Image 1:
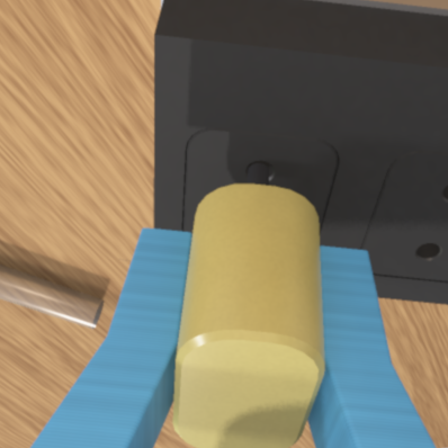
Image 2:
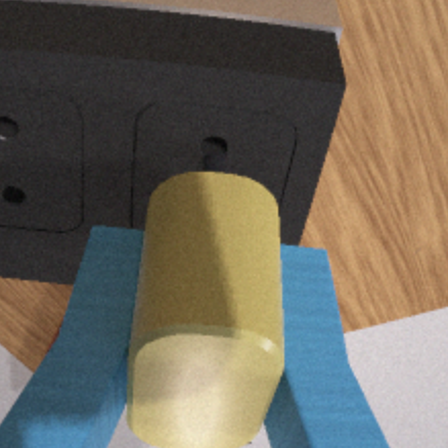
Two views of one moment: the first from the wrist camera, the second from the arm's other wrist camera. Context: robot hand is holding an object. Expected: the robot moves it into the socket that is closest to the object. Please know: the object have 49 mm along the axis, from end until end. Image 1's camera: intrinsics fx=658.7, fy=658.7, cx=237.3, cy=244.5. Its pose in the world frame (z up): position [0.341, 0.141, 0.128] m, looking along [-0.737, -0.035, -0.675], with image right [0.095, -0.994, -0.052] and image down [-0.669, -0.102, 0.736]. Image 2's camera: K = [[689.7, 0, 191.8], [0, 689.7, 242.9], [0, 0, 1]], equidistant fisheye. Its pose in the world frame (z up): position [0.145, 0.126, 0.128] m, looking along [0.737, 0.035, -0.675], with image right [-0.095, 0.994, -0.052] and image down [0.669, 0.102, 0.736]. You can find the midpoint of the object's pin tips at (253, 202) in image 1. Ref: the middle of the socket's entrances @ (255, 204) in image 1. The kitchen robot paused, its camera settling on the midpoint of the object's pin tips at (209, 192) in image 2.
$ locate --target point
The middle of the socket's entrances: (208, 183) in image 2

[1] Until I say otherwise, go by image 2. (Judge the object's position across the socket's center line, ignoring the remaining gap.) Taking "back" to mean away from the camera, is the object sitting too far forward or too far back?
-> too far back
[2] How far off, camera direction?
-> 2 mm too far from the camera.
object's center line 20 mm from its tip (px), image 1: (250, 272)
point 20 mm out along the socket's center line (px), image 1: (251, 273)
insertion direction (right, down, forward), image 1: [0.05, -0.74, 0.67]
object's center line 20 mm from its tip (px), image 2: (206, 265)
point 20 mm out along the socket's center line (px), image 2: (204, 256)
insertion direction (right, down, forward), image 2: [0.05, -0.74, 0.67]
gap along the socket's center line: 1 mm
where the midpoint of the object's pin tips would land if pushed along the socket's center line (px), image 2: (209, 189)
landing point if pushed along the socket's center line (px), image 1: (253, 199)
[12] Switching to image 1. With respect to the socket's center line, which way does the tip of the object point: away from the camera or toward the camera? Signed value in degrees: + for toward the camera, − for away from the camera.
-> 0
